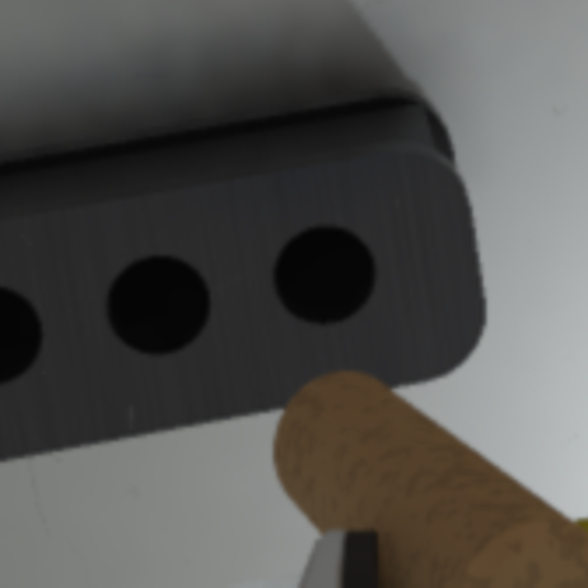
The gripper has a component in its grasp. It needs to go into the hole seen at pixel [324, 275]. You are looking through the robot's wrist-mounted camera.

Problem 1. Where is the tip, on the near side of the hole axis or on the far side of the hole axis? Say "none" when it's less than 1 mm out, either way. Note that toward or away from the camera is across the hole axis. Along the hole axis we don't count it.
Near side
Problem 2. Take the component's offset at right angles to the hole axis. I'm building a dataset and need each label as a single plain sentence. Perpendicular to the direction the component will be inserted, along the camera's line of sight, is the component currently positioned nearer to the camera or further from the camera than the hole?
It is positioned nearer to the camera.
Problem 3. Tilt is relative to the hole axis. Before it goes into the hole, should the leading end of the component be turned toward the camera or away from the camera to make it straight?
toward
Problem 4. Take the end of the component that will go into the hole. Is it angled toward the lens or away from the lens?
Away from the lens
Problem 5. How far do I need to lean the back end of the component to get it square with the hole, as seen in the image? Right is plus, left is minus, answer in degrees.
-13.9°
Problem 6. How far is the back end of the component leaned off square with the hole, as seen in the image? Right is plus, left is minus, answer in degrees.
13.9°
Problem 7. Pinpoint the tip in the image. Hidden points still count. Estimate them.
[338, 442]
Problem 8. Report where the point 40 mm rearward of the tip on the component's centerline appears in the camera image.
[482, 573]
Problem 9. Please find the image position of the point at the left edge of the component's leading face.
[281, 452]
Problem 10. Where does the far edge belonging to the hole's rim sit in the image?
[328, 324]
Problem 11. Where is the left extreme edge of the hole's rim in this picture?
[273, 280]
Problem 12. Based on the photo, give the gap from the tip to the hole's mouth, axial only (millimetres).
66.2 mm
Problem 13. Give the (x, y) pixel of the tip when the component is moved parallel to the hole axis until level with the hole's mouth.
[320, 191]
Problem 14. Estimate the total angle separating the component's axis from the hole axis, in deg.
19.1°
